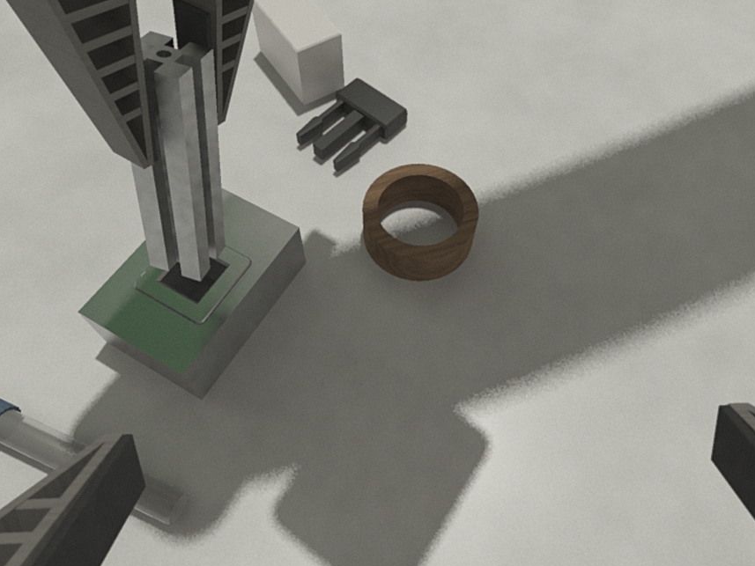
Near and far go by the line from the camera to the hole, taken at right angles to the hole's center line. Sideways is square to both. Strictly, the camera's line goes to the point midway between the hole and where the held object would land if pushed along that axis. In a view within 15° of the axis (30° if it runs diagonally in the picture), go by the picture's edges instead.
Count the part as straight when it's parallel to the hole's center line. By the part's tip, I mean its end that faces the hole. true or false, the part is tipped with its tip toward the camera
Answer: true
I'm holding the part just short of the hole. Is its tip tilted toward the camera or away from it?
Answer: Toward the camera.
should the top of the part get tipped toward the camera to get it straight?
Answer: yes
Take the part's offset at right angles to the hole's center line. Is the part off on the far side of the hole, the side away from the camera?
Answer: No
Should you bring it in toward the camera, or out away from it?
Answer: Out away from it
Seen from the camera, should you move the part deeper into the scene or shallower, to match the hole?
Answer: Deeper
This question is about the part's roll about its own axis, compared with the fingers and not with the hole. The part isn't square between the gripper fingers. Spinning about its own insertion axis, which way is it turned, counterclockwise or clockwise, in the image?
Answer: counterclockwise
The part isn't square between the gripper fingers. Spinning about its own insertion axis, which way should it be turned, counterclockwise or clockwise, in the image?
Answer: clockwise
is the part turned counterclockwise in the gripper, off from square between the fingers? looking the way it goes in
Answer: yes
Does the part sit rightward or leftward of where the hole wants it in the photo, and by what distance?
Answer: Rightward, 1.1 mm
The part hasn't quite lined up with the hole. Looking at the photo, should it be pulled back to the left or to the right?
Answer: It should be pulled back to the left.
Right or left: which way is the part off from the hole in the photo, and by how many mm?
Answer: Right, 1.1 mm
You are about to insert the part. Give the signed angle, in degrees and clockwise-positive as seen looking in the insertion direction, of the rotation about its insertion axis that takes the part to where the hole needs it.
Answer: +13.2°
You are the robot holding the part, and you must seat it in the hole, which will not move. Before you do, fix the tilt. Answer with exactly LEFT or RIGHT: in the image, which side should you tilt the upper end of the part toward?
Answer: LEFT
